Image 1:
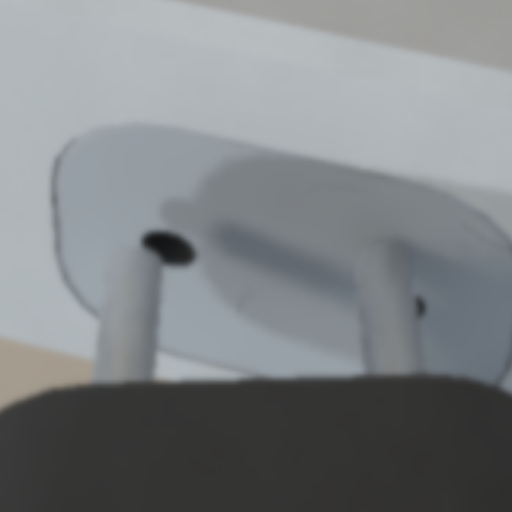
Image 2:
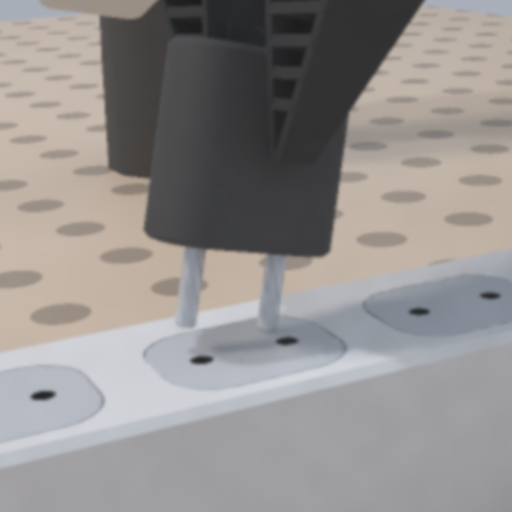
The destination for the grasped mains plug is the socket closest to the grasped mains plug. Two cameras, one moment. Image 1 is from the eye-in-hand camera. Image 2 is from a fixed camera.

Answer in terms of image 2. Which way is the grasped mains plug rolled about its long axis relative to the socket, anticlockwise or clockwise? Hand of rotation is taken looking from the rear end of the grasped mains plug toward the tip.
anticlockwise
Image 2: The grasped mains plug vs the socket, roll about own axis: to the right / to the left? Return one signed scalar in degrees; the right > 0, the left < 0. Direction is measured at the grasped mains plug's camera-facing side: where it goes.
+2.9
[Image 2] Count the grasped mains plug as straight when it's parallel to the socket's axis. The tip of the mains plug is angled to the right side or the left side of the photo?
It is angled to the left side.
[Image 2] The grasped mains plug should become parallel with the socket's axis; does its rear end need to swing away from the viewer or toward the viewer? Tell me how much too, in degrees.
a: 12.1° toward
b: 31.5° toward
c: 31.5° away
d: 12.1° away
a
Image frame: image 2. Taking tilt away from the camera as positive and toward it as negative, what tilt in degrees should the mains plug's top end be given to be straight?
-12.1°
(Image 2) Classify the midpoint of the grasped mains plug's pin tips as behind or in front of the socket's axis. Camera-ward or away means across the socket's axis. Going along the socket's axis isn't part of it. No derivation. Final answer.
behind
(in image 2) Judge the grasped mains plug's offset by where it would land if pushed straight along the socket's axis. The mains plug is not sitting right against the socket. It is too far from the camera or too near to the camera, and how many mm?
Too far from the camera, by 5.3 mm.
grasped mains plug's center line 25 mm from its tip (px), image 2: [242, 208]
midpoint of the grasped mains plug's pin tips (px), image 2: [226, 328]
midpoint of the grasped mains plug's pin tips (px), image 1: [259, 259]
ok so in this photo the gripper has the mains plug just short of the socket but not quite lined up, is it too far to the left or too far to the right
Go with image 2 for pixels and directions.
too far to the left
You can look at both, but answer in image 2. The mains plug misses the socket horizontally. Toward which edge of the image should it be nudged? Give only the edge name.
right
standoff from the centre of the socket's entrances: 3.0 mm
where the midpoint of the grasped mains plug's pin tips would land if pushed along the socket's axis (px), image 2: [227, 341]
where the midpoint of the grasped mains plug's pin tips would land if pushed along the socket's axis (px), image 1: [268, 225]
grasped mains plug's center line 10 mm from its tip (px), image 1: [259, 380]
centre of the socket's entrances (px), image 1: [280, 275]
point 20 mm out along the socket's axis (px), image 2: [241, 256]
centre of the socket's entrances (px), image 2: [245, 350]
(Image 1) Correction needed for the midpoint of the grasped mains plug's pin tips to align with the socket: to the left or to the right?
right
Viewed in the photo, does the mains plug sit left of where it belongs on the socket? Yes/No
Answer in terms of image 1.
Yes
